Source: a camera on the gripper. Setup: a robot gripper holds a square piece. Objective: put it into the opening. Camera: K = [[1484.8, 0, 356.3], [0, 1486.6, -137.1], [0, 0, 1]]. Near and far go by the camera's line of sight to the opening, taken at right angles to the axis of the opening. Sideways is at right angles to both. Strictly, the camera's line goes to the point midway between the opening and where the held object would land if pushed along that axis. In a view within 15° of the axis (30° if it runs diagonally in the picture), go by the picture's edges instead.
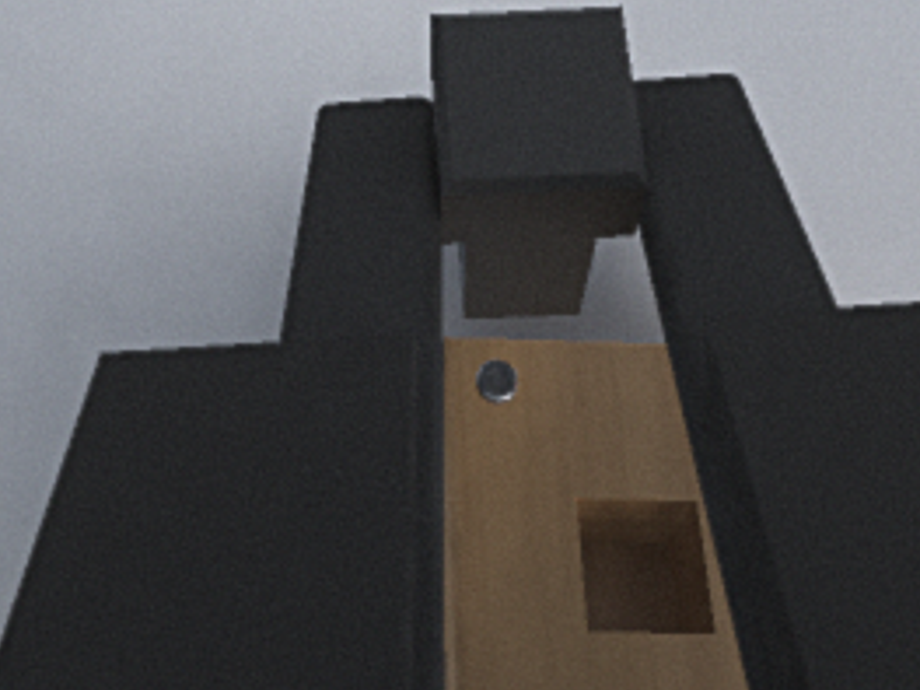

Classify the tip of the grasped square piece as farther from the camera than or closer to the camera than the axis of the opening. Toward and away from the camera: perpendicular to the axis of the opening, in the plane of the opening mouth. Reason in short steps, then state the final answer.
Tip at (515, 261), opening at (644, 564)
Gap along the axis ≈ 13.0 mm
Pushed straight in, it lands at (500, 314)
Its miss has a component of 151.8 px farther from the camera
Scale that way ≈ 8.84 px/mm
Offset = 151.8 / 8.84 = 17.2 mm
=> farther
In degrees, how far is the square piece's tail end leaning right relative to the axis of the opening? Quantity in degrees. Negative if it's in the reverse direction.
-2
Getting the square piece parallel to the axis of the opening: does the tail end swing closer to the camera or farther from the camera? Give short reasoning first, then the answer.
If it were straight, the square piece would be seen about 28° from end-on
It's seen about 20° from end-on
Its tail end leans 28 - 20 = 8° closer to the camera, so its tip points farther from the camera
=> farther
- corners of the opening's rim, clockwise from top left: (575, 497), (696, 501), (715, 634), (587, 631)
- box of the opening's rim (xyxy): [575, 497, 715, 634]
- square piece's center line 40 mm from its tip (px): (535, 96)
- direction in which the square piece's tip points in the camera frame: [0.05, 0.57, 0.82]
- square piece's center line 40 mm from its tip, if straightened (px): (579, 50)
